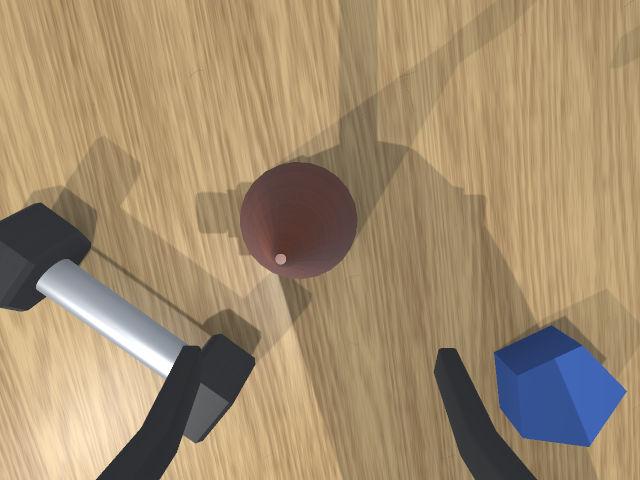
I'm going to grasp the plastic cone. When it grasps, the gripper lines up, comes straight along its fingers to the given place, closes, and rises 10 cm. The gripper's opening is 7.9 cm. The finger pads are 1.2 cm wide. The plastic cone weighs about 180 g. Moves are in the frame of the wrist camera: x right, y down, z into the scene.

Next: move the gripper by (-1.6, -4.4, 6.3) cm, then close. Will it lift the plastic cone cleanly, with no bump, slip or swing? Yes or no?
Yes
